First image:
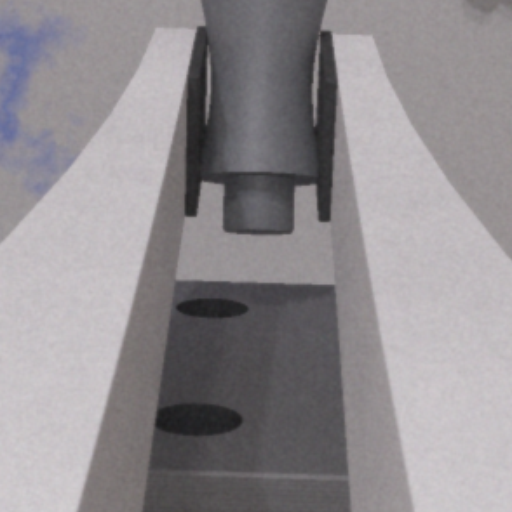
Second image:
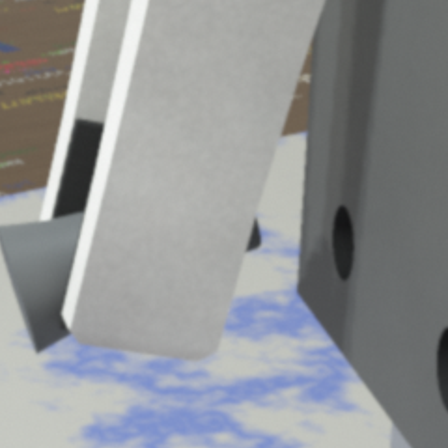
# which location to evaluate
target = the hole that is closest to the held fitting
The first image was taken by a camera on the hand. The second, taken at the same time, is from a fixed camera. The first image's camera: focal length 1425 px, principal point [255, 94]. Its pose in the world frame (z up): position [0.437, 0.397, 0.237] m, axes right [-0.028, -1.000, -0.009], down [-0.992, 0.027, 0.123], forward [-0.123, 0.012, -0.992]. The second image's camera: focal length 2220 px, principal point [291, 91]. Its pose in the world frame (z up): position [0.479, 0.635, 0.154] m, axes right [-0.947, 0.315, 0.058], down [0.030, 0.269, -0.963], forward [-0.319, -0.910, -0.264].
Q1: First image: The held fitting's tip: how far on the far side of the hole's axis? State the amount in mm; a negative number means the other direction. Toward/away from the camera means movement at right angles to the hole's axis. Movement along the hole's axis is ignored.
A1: -2

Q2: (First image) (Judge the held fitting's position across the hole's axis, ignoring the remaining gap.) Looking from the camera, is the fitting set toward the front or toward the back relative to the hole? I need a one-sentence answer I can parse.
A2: It is set toward the front.

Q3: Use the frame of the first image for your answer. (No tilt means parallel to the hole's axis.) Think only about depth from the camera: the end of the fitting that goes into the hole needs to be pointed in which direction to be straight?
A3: Away from the camera
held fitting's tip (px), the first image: [258, 232]
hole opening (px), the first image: [212, 308]
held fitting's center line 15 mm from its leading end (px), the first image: [261, 108]
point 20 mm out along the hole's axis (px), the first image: [216, 146]
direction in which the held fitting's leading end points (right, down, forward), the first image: [-0.03, 0.98, -0.18]
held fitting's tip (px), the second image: [249, 213]
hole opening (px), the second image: [343, 242]
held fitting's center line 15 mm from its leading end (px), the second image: [129, 252]
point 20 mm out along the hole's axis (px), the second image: [176, 248]
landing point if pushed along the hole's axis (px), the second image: [331, 210]
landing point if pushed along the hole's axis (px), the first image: [255, 314]
